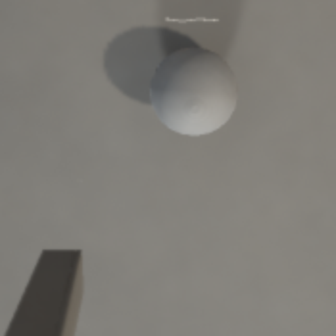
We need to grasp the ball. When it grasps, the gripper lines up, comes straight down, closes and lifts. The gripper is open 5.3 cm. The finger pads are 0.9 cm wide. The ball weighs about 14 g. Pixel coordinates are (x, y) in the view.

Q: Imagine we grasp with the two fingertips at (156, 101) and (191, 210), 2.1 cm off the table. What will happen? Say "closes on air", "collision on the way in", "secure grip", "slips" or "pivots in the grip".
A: collision on the way in
